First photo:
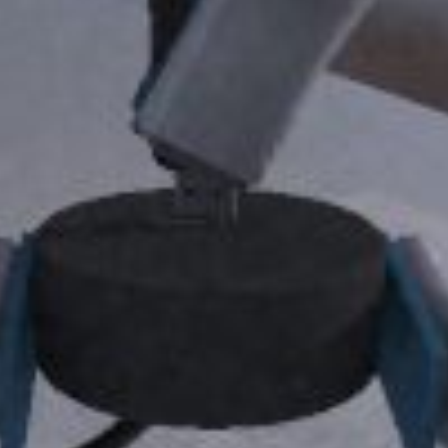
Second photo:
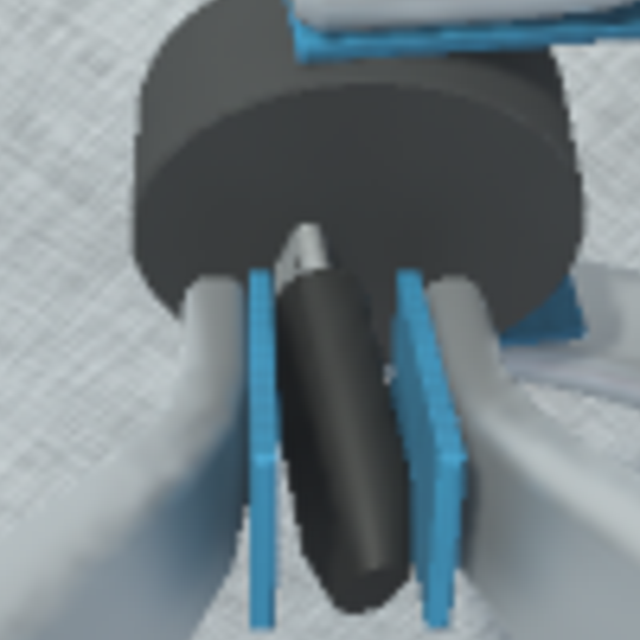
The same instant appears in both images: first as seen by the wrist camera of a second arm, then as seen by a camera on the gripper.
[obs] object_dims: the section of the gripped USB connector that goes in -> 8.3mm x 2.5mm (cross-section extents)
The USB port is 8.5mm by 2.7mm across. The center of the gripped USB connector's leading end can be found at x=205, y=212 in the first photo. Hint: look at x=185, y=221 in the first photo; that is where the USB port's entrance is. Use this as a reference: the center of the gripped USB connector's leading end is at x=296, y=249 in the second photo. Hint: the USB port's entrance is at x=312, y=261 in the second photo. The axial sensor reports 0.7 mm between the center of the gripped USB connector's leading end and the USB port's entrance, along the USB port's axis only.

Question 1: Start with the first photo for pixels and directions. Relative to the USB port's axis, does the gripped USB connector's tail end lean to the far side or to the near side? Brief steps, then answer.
If it were straight, the gripped USB connector would be seen about 74° from end-on
It's seen about 65° from end-on
Its tail end leans 74 - 65 = 9° to the near side, so its tip points to the far side
Final answer: near side

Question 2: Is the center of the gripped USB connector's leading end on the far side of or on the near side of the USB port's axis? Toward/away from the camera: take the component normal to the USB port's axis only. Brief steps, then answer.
The first photo: tip at x=205, y=212, USB port at x=185, y=221
The second photo: tip at x=296, y=249, USB port at x=312, y=261
Let g be the gap along the axis, d the offset away from the first photo's camera, and s the offset to the right in the first photo
s ≈ 2.6 mm
In the first photo it looks 1.2 mm out along the axis: 0.96 g + 0.29 d = 1.2
In the second photo it looks -1.5 mm across the axis (right is positive): -0.99 d + 0.12 s = -1.5
Solving: g = 0.7 mm, d = 1.8 mm
Final answer: far side

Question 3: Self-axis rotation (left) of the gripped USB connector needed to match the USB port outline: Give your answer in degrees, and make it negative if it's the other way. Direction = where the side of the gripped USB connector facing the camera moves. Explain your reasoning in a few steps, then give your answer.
Across its tip, its midline runs from x=174, y=209 to x=236, y=216
Matched to the USB port, that would run from x=173, y=213 to x=237, y=211
So it's rolled about 18° left
Final answer: -18

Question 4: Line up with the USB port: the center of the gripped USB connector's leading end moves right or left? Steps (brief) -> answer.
Tip at x=205, y=212, USB port at x=185, y=221
Gap along the axis ≈ 0.7 mm
Pushed straight in, it lands at x=205, y=218
Its miss has a component of 20.5 px right
Scale that way ≈ 7.86 px/mm
Offset = 20.5 / 7.86 = 2.6 mm
Final answer: left

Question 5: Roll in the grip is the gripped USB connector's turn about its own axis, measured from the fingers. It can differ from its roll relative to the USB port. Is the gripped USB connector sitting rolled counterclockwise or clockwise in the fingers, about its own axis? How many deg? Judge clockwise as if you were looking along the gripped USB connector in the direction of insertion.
18 degrees clockwise

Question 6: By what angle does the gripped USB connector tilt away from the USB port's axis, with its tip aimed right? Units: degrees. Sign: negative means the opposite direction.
1
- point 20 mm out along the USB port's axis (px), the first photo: x=186, y=65
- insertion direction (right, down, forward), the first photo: [0.00, 0.98, 0.21]
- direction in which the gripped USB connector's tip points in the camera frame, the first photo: [0.03, 0.93, 0.36]
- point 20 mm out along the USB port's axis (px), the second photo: x=317, y=437
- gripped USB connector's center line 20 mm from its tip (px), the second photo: x=336, y=428
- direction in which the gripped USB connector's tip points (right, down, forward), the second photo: [-0.16, -0.74, 0.66]
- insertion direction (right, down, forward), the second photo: [0.00, -0.73, 0.69]
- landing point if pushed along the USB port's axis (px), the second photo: x=296, y=243
